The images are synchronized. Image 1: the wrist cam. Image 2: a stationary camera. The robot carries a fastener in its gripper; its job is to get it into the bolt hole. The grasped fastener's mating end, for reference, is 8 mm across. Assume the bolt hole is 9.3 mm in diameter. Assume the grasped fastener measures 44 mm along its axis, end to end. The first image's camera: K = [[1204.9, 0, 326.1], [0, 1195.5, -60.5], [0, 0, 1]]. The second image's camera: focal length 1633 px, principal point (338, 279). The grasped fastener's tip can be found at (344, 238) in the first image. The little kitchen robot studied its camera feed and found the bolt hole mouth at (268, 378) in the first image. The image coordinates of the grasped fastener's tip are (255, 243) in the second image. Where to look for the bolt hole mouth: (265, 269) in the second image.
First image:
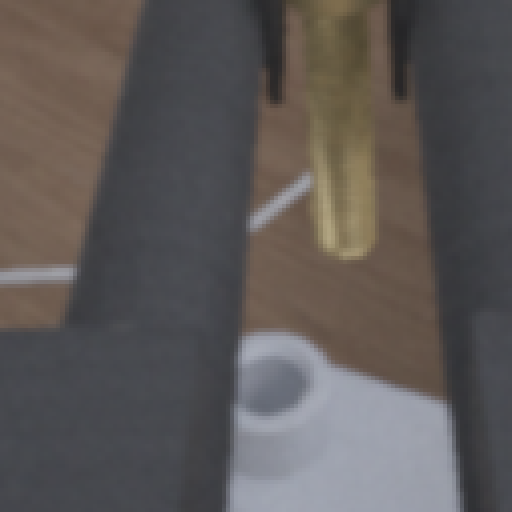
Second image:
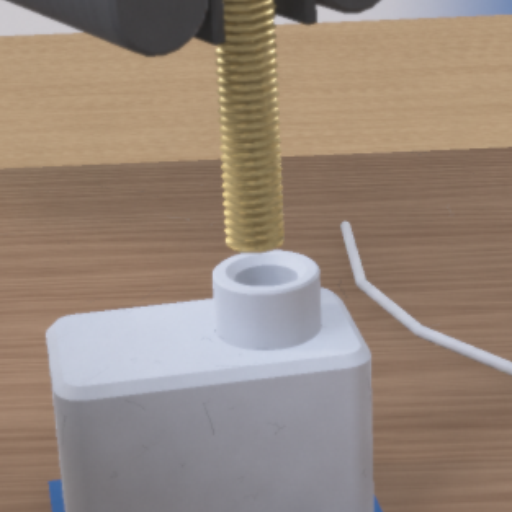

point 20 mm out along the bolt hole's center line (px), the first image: (257, 260)
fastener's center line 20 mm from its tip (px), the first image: (340, 115)
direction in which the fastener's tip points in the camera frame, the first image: [0.04, 0.87, 0.49]
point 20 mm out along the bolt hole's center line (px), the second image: (260, 138)
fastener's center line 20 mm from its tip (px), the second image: (248, 98)
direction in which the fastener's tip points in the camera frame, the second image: [0.02, 0.91, 0.40]
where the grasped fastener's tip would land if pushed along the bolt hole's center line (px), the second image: (258, 318)
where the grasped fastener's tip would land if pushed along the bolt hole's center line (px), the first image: (347, 299)
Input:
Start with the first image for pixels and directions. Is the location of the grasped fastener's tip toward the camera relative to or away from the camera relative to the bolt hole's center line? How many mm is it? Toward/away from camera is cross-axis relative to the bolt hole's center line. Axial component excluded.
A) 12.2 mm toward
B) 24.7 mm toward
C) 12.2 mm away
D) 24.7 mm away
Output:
C
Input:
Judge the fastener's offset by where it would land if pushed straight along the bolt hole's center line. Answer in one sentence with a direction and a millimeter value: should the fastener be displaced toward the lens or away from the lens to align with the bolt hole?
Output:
It should be displaced 12.2 mm toward the lens.
